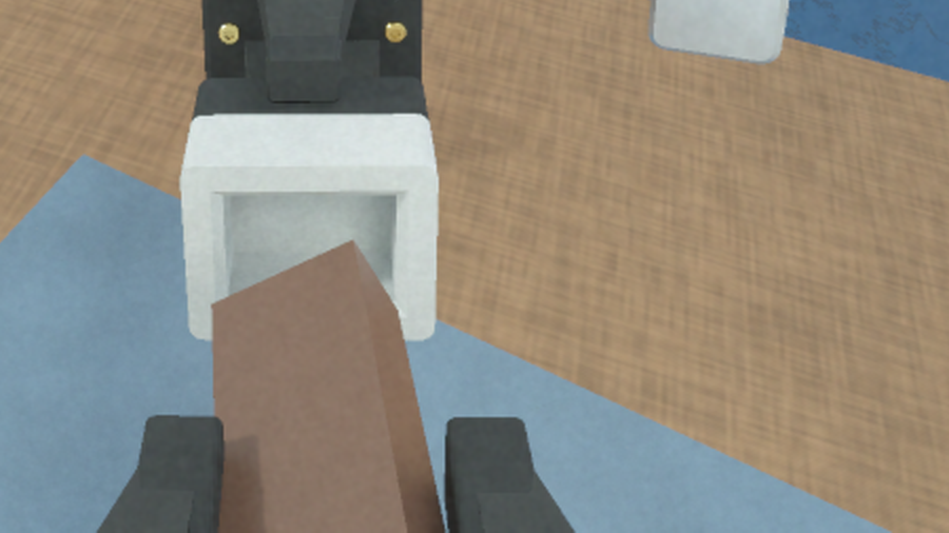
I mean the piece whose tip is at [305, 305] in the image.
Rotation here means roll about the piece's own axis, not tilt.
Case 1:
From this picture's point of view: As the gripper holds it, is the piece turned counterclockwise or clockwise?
counterclockwise
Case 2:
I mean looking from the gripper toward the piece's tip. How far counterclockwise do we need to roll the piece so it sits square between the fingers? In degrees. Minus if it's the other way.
-26.1
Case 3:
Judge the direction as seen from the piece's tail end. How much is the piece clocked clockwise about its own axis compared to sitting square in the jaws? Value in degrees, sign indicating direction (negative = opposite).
-26.1
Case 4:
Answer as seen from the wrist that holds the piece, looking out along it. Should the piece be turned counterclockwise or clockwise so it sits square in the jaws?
clockwise
